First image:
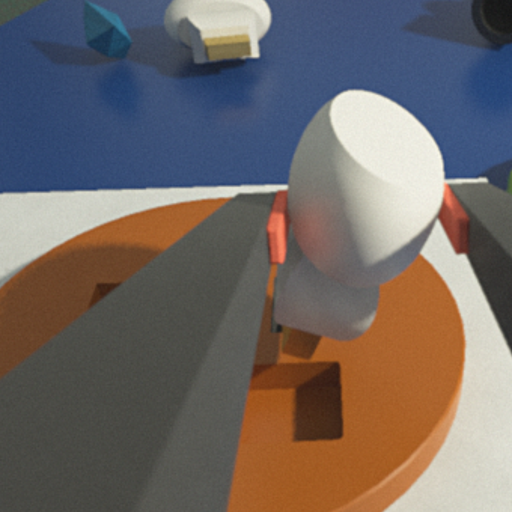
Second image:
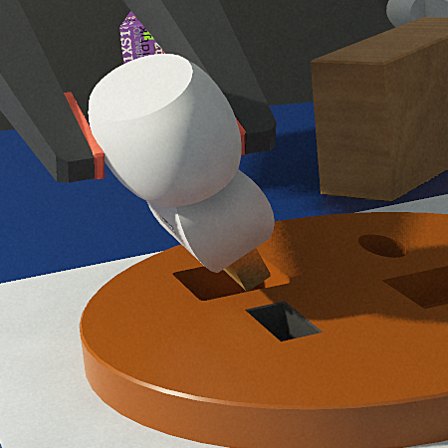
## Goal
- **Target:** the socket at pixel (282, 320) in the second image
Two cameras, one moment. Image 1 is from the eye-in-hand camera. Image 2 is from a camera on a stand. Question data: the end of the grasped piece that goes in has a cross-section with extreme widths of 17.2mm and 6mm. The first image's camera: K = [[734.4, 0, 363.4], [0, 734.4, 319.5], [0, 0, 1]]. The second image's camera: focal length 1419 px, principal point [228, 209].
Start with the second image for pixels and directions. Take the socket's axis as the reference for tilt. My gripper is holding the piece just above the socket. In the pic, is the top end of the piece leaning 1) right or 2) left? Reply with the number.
2
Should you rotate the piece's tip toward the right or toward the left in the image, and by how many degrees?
Toward the left, 21°
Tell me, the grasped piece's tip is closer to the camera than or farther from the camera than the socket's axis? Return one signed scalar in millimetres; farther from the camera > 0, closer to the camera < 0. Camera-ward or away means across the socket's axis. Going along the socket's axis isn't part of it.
+15
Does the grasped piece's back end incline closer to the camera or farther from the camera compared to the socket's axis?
Closer
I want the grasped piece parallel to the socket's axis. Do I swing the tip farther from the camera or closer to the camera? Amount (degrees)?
10 deg closer
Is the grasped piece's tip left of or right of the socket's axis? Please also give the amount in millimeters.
7 mm left
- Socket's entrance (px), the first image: [291, 302]
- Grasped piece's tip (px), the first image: [295, 330]
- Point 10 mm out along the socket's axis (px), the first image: [288, 267]
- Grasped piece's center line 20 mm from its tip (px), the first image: [331, 255]
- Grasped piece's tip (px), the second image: [244, 271]
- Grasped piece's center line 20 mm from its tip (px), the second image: [200, 194]
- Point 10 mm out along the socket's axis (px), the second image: [278, 273]
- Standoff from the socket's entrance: 6 mm
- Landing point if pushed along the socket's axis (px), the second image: [247, 297]
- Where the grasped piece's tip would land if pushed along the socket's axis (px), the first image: [297, 351]
